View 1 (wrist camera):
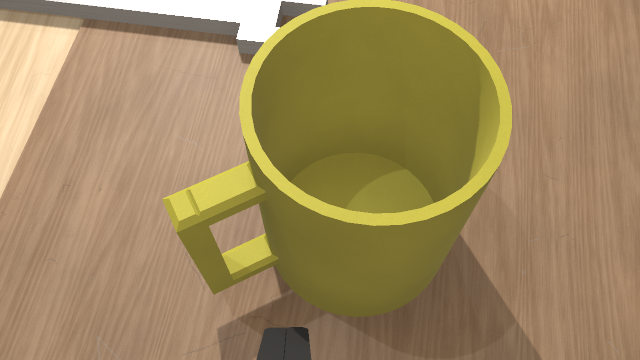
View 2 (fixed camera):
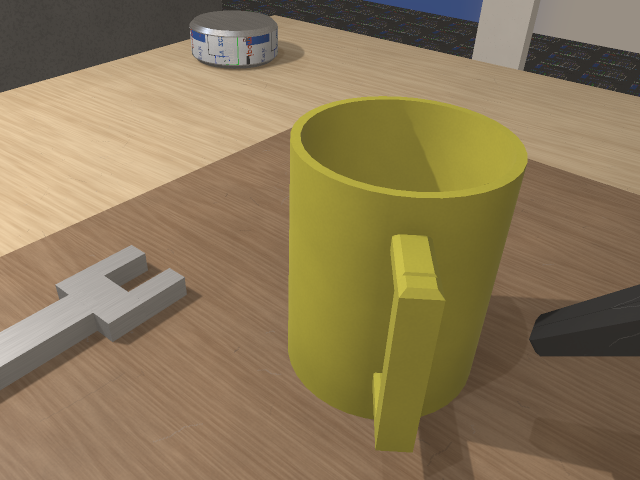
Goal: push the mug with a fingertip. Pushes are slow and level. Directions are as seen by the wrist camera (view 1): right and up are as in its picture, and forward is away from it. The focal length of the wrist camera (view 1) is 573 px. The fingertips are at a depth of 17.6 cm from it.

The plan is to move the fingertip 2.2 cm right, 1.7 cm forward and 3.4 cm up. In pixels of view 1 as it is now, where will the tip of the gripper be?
[353, 220]

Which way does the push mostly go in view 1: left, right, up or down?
up

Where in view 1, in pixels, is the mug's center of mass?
[348, 191]

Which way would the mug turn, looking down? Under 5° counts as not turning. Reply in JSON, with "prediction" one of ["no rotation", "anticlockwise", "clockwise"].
{"prediction": "anticlockwise"}
